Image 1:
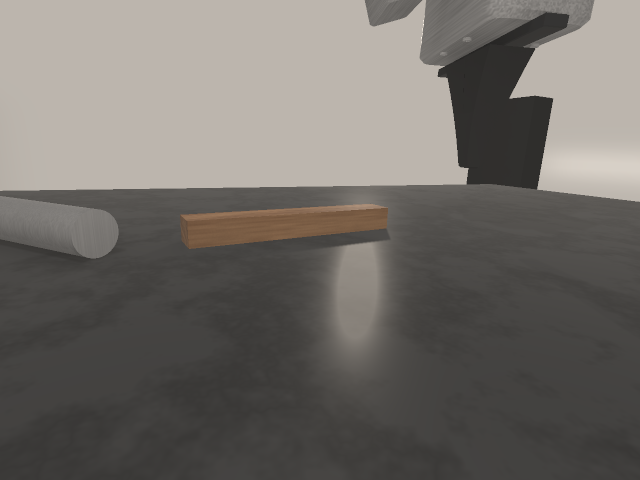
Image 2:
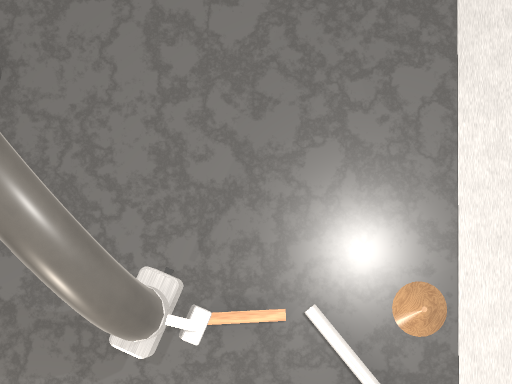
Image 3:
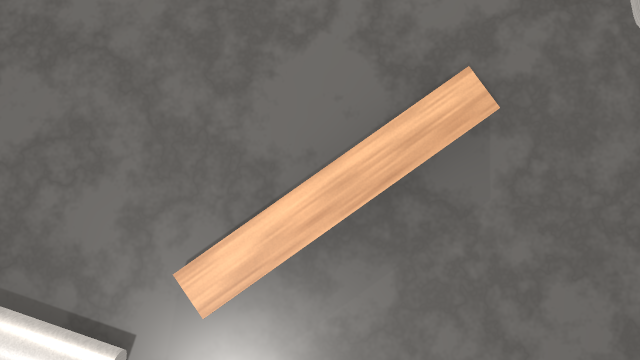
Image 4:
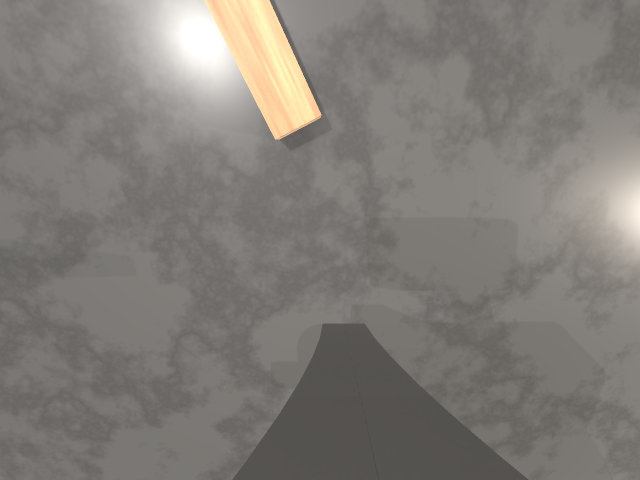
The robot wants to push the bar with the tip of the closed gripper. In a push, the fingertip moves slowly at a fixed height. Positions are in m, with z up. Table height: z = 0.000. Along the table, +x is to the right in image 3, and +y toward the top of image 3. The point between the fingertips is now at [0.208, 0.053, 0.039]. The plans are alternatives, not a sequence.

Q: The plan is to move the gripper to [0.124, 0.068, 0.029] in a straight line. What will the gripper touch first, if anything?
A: Nothing

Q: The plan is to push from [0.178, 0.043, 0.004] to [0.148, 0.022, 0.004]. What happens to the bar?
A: It slides along with almost no turn.

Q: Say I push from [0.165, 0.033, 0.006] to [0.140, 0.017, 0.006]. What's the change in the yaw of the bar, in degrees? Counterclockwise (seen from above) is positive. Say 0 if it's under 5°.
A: 0
